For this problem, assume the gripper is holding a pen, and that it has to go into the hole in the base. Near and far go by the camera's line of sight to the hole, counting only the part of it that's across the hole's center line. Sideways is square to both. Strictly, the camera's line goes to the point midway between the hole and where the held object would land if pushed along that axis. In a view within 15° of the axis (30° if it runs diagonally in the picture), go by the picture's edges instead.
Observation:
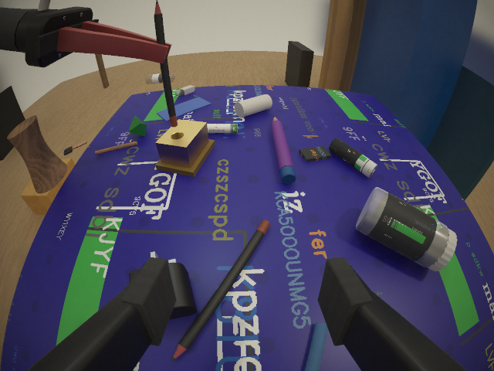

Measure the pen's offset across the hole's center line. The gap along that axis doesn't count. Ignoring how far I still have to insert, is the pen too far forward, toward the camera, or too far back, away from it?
It's too far back.

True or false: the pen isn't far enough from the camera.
False

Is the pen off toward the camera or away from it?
away
